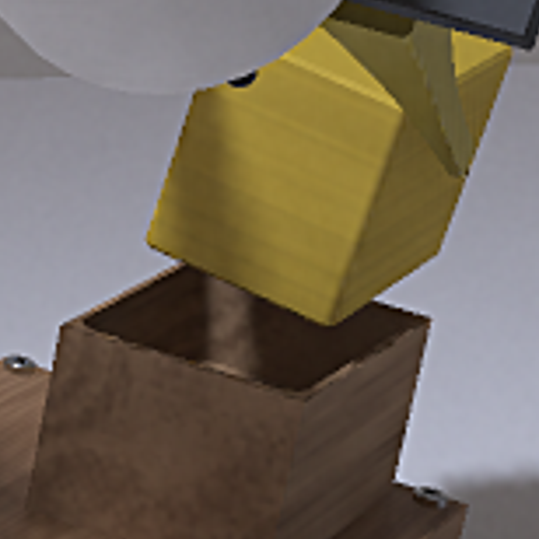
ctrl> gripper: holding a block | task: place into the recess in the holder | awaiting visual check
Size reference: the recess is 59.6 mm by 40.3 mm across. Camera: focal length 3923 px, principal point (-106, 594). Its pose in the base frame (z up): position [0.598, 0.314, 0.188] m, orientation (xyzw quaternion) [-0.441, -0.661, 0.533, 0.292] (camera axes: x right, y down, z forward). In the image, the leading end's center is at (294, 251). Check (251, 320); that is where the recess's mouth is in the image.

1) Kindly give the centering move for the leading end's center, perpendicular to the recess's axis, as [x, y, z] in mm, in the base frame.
[14.2, -0.1, 0.0]

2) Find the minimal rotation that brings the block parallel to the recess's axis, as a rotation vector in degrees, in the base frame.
[8, -2, 0]

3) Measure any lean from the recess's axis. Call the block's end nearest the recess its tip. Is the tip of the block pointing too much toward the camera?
No

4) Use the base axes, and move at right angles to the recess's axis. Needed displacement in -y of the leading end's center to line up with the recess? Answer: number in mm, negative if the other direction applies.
0.1

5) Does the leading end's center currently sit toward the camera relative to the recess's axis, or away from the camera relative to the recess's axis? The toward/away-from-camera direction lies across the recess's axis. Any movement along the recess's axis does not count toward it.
Away
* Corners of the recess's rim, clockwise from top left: (72, 324), (208, 252), (421, 316), (299, 395)
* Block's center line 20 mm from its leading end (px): (331, 144)
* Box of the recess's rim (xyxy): [72, 252, 421, 395]
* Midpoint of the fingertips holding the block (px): (353, 132)
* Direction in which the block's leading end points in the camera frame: [-0.27, 0.85, 0.45]
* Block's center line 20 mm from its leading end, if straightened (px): (318, 138)
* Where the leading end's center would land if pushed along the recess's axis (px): (282, 302)
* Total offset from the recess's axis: 14.2 mm
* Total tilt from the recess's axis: 8°
